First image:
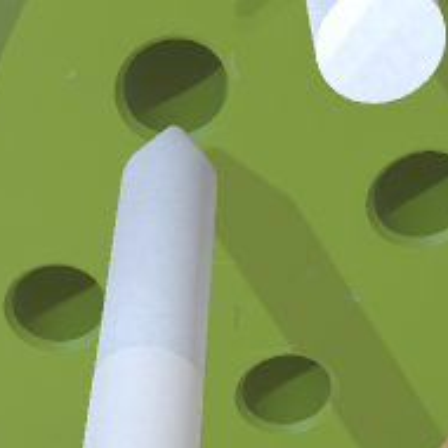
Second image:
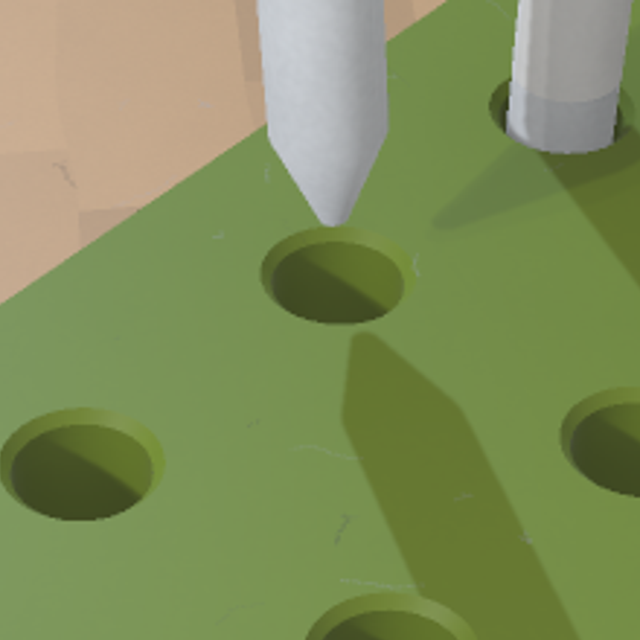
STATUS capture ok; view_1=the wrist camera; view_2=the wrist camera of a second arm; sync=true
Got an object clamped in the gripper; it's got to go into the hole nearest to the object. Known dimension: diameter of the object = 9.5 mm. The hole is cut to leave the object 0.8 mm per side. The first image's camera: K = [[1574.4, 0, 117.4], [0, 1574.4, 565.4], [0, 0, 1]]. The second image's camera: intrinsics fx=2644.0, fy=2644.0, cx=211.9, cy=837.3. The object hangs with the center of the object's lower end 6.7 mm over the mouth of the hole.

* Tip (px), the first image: (174, 136)
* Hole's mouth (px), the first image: (175, 92)
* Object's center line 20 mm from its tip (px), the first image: (162, 251)
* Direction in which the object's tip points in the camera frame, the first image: [0.08, -0.73, 0.68]
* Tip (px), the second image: (333, 217)
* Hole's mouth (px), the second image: (338, 274)
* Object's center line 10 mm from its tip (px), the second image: (327, 112)
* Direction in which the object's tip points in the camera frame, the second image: [0.09, 0.64, 0.77]
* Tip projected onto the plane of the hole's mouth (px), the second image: (330, 283)
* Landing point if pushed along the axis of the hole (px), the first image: (172, 103)
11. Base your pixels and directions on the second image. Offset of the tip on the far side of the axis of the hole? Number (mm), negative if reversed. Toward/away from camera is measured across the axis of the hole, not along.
-1.2
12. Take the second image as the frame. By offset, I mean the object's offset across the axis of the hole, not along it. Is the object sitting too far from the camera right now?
No
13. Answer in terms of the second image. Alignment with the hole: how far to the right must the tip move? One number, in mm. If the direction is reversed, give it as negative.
0.6
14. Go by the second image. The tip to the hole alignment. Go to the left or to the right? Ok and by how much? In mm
0.6 mm right
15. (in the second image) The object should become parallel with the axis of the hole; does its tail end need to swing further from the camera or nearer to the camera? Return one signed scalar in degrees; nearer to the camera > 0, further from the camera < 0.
-0.4
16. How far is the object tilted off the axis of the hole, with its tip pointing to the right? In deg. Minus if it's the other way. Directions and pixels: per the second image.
4.9
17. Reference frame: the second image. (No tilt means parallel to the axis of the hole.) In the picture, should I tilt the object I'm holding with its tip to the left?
Yes
